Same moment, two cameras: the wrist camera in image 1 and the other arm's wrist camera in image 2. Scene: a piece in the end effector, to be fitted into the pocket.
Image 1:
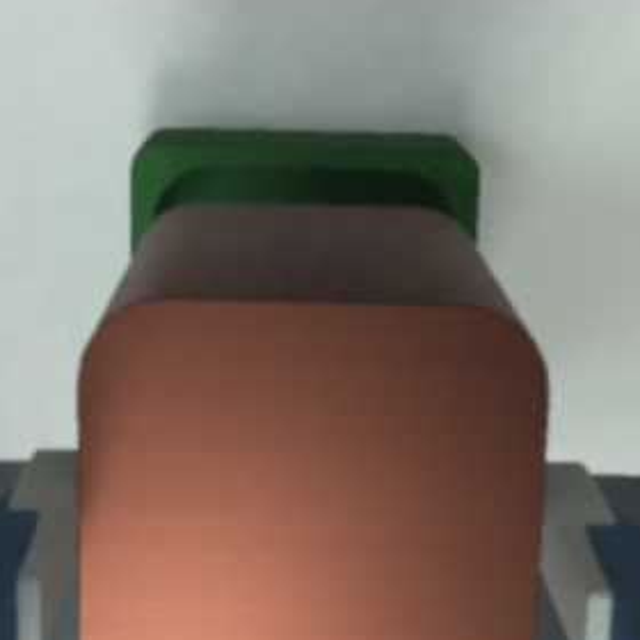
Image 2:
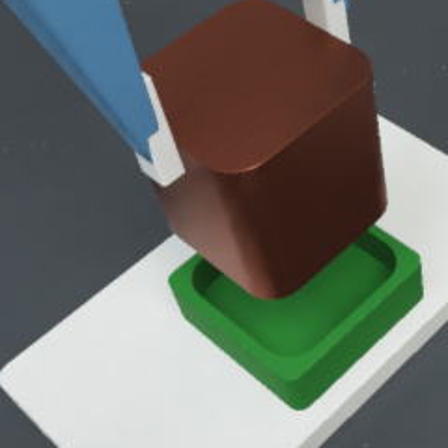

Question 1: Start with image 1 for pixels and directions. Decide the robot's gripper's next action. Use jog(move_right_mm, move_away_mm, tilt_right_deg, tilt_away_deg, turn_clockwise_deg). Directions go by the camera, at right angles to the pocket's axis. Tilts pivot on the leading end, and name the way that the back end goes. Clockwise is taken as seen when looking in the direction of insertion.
jog(0.0, 0.0, 0, 0, 0)
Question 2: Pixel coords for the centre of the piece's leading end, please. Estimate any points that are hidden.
[304, 370]
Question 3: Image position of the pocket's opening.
[301, 315]
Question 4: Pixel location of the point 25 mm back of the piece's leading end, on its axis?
[306, 432]
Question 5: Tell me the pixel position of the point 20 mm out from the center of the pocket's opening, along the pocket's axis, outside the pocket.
[303, 351]
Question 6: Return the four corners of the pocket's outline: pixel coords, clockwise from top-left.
[152, 164], [459, 171], [445, 461], [150, 454]
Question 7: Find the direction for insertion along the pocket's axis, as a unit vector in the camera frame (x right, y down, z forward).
[0.01, -0.17, 0.99]
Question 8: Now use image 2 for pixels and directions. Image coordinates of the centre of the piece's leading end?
[278, 210]
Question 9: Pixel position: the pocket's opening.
[293, 268]
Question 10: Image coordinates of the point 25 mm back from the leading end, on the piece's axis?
[262, 151]
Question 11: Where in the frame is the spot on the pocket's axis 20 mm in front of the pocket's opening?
[283, 229]
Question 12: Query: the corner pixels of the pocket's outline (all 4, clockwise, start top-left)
[178, 278], [296, 182], [410, 259], [290, 369]
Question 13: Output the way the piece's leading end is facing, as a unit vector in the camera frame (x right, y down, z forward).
[0.08, 0.62, 0.78]
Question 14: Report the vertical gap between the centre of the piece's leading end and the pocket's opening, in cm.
2.90
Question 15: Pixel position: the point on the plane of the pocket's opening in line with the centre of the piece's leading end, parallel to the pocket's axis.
[293, 268]
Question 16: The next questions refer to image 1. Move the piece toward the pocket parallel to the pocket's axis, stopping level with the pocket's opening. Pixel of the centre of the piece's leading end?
[301, 316]
